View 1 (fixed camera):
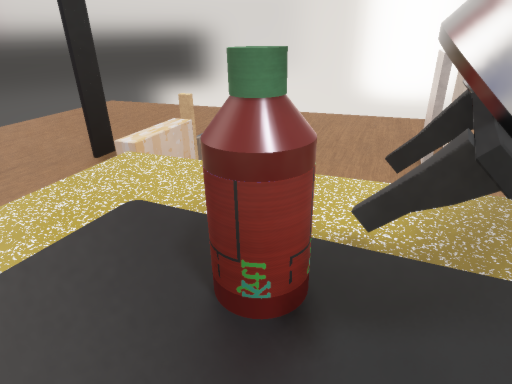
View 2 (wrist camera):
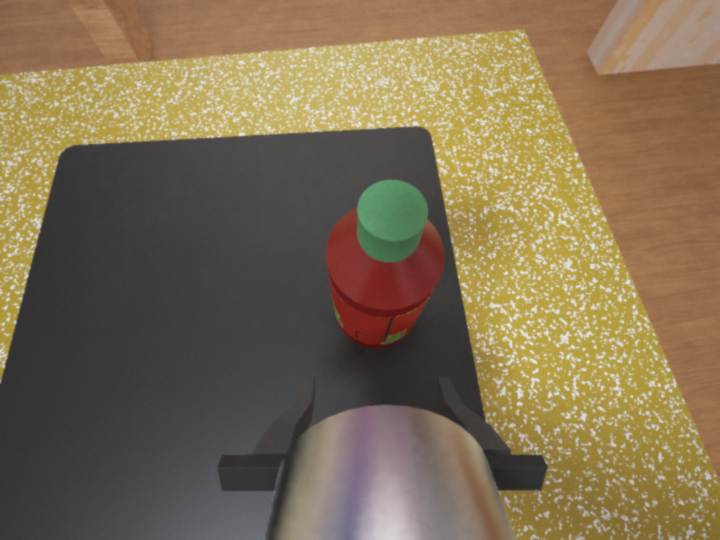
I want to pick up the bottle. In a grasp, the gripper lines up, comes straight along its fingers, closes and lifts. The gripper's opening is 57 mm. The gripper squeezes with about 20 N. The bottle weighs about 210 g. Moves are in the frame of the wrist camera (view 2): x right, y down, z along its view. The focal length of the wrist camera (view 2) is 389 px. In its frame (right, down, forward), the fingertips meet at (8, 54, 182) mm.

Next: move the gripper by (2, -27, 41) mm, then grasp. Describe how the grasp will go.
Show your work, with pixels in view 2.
Open fingertips: (327, 317) and (426, 318)
Their height above the table: 53 mm
Way in: clear.
The fingers overlap it by 15 mm from their tips.
They meet a corner or a slope.
That's too steep for friction to hold.
Answer: It slips out as the fingers close.

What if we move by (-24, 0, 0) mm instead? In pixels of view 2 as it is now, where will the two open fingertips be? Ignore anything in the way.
(264, 385) and (386, 386)

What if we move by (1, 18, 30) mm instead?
(323, 401) and (428, 401)
